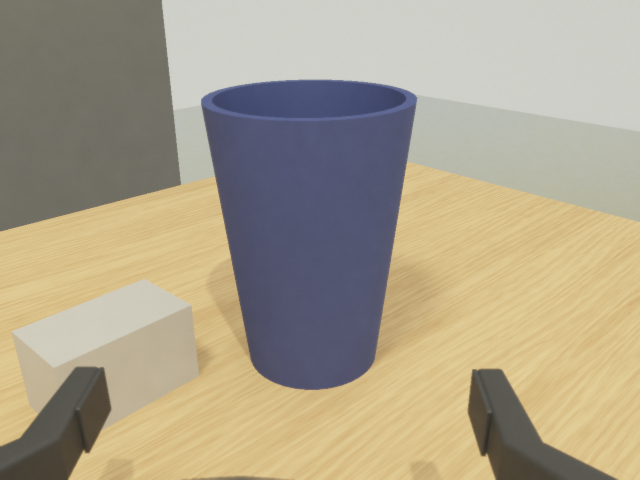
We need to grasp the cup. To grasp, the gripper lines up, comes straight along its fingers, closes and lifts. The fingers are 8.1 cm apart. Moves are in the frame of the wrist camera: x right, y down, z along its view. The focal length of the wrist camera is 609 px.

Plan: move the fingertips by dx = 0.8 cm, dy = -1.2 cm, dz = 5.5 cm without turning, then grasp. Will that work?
No.

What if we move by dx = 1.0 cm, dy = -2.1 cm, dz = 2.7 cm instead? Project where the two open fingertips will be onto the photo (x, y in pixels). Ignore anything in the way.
[181, 285] and [482, 286]

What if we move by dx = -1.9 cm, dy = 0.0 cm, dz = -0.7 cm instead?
[6, 396] and [385, 398]
